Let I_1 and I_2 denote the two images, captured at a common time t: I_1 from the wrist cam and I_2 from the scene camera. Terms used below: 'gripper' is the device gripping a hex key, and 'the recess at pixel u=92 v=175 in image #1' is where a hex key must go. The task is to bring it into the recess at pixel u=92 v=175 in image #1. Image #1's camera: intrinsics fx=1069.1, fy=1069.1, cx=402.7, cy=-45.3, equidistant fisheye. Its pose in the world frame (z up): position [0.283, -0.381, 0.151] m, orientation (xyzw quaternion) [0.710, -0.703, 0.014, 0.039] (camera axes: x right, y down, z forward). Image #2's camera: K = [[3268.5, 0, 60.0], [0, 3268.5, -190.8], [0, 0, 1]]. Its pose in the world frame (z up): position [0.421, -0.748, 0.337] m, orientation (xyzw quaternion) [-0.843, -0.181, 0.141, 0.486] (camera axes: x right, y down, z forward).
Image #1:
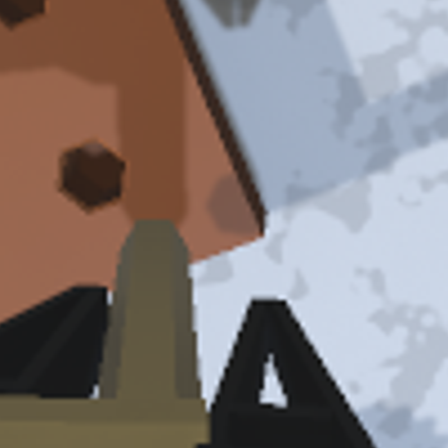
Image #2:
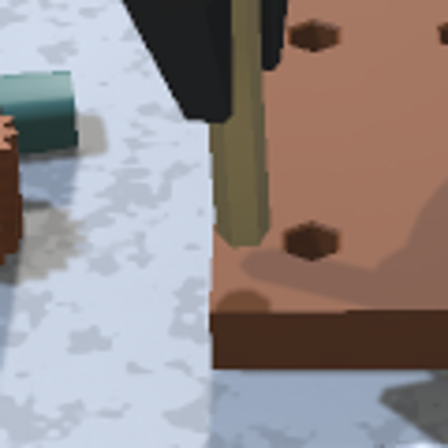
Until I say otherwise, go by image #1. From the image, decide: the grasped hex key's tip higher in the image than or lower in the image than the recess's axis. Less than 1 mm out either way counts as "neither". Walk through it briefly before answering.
Tip at [154, 248], recess at [92, 175]
Gap along the axis ≈ 6.0 mm
Pushed straight in, it lands at [161, 234]
Its miss has a component of 57.8 px down in the image
Scale that way ≈ 7.1 px/mm
Offset = 57.8 / 7.1 = 8.1 mm
Final answer: Lower
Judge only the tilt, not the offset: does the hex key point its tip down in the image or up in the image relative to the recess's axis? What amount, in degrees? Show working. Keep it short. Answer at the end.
Tip at [154, 248]
50 mm back along its center line: [149, 394]
If it were straight, that would be at [71, 418]
The difference has a component of 24.7 px up in the image
At about 10.28 px/mm, that's 24.7 / 10.28 = 2.4 mm
Its rear end leans asin(2.4 / 50) = 3° that way, so its tip points down in the image
Final answer: Down, 3 deg
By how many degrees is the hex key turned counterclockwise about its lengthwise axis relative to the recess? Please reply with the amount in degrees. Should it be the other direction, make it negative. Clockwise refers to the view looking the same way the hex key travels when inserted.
-23
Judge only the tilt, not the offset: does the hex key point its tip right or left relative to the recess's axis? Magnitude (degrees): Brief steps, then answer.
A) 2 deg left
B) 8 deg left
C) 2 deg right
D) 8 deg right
Tip at [154, 248]
50 mm back along its center line: [149, 394]
If it were straight, that would be at [71, 418]
The difference has a component of 79.7 px right
At about 11.37 px/mm, that's 79.7 / 11.37 = 7.0 mm
Its rear end leans asin(7.0 / 50) = 8° that way, so its tip points left
Final answer: B
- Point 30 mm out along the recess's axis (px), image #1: [35, 240]
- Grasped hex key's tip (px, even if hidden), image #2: [243, 231]
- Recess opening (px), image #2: [311, 240]
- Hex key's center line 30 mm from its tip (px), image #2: [234, 95]
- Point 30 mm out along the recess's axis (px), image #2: [307, 89]
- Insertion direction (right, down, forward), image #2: [0.06, 0.87, 0.49]
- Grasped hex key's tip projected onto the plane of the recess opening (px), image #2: [244, 261]
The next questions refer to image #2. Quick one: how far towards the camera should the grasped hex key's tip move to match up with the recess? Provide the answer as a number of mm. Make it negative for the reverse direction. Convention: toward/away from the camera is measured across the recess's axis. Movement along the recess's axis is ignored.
-5.2
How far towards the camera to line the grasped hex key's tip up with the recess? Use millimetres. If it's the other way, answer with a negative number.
-5.2
